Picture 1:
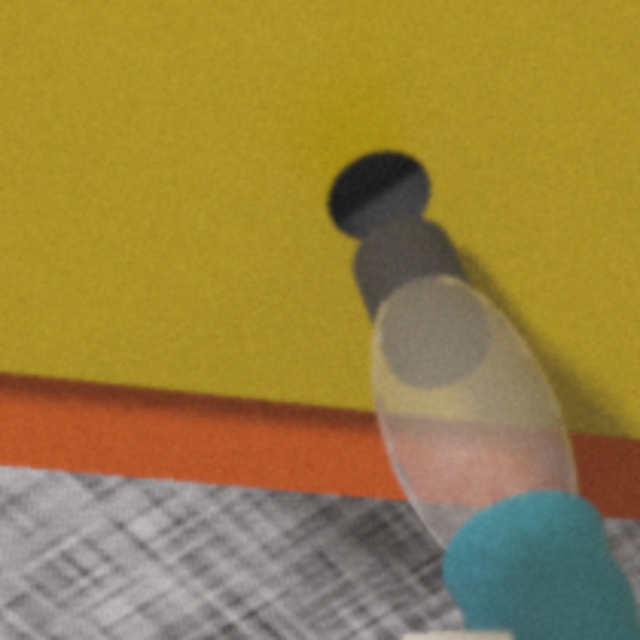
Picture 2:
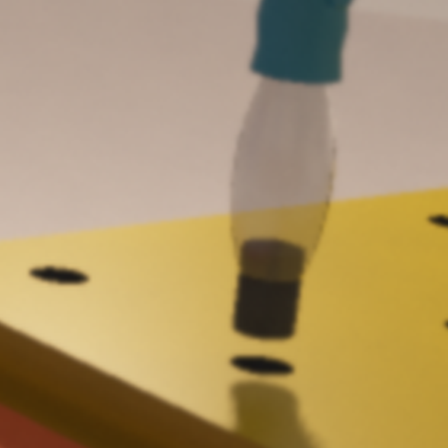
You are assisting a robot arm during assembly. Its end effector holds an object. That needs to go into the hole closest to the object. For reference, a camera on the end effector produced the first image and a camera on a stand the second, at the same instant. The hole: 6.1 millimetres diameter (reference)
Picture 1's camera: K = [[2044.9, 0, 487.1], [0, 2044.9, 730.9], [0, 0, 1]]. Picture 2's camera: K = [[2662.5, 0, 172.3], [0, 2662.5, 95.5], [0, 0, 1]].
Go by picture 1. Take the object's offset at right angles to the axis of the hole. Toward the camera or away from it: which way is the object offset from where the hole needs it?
Away
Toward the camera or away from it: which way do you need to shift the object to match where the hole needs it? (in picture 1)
Toward
